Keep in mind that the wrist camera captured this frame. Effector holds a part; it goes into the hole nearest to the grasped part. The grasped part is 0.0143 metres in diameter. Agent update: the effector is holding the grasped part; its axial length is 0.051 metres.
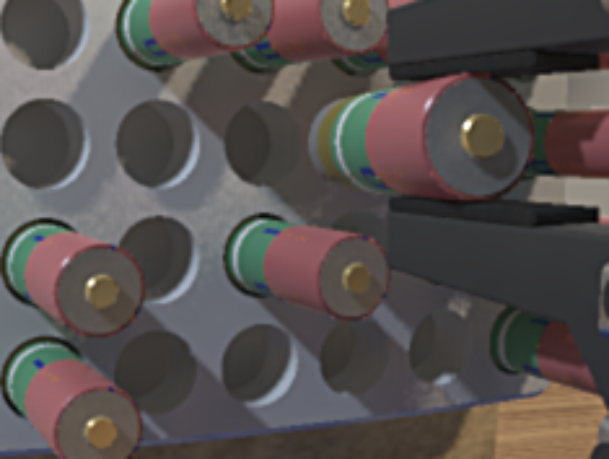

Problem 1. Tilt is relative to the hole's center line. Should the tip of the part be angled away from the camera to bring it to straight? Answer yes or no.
no

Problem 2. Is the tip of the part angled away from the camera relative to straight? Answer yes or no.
yes

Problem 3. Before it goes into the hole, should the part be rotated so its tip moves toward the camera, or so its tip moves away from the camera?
It should be rotated so its tip moves toward the camera.

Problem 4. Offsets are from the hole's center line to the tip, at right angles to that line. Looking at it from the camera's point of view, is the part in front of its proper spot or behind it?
front
